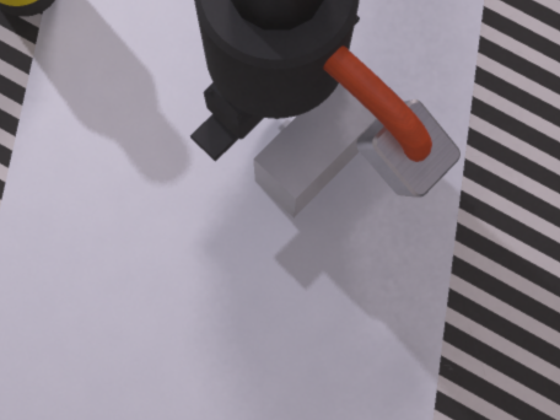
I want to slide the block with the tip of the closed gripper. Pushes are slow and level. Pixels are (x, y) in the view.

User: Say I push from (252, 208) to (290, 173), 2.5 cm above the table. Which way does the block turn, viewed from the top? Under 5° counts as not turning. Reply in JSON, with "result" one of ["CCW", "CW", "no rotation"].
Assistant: {"result": "no rotation"}
